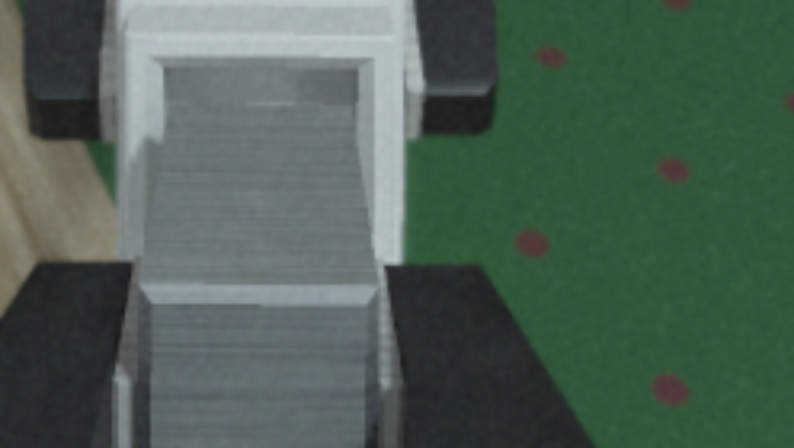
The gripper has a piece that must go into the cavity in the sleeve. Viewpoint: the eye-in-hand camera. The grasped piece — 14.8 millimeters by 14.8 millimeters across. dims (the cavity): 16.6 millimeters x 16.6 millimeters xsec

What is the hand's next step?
It's lined up and straight, so slide it straight in.
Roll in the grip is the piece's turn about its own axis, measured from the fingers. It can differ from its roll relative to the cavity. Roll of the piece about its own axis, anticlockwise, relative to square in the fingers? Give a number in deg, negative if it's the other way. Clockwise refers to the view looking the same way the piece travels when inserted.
0
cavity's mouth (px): (259, 170)
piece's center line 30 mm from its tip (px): (258, 359)
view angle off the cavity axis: 19°
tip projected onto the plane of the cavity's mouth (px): (259, 170)
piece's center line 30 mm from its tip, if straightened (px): (258, 359)
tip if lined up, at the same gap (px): (259, 191)
